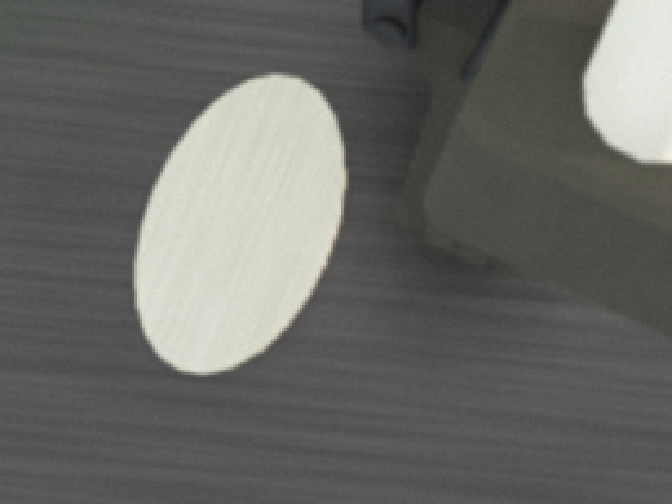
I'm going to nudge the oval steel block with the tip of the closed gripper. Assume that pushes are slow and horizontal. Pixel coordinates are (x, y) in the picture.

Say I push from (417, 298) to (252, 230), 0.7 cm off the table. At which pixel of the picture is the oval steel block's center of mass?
(241, 225)

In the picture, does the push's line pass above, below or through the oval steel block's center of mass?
Through it

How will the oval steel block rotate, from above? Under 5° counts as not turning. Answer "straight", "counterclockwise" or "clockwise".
straight
